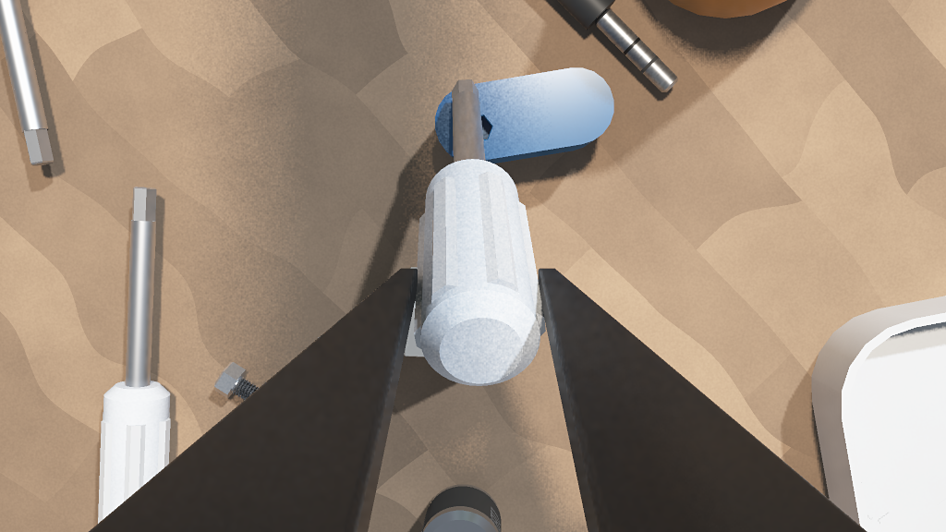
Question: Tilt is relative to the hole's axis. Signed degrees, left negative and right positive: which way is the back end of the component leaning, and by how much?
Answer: +3°

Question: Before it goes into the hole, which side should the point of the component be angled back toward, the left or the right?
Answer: It should be angled back toward the right.

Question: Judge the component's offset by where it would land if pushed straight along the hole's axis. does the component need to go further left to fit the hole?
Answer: no

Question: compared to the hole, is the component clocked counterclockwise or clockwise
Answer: clockwise

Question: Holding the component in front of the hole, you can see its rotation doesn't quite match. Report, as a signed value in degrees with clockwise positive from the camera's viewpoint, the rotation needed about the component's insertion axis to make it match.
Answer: -9 degrees

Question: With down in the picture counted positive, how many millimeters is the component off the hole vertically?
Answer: -9.5 mm

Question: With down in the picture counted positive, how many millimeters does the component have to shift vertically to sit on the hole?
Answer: 9.5 mm

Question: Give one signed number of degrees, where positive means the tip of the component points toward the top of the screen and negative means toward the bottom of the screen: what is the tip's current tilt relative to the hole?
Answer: 28

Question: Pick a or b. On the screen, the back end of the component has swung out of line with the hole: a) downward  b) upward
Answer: a

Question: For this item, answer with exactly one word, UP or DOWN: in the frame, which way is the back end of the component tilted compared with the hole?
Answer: DOWN
